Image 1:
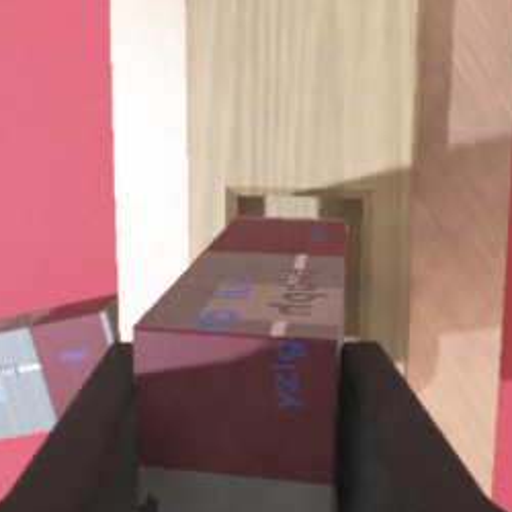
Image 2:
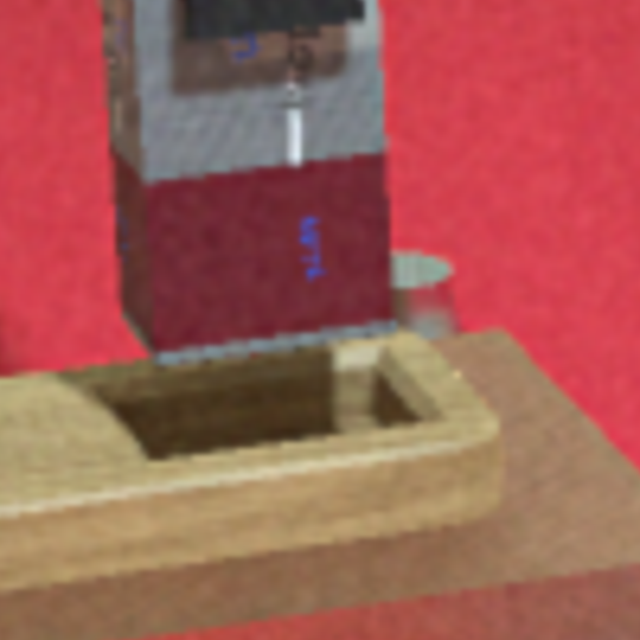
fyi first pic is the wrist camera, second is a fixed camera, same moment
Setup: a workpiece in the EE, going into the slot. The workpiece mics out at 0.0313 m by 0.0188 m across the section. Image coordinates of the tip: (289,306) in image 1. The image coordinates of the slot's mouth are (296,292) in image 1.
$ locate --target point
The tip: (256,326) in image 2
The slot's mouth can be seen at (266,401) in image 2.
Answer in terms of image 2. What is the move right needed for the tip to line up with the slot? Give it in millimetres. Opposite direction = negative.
0.8
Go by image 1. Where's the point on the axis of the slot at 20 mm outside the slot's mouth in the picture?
(284,331)
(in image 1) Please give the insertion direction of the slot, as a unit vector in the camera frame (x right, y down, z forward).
[0.18, -0.15, 0.97]
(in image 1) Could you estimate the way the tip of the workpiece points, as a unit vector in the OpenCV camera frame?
[0.17, -0.15, 0.97]
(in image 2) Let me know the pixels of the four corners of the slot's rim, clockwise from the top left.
(109,387), (373,350), (428,415), (153,454)
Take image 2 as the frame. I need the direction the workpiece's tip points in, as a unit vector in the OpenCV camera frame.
[0.07, 0.98, 0.18]
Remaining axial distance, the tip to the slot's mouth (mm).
10.3 mm
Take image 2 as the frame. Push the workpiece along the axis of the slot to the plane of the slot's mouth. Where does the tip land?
(261,402)
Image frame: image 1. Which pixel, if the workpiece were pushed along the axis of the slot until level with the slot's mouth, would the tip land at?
(295,287)
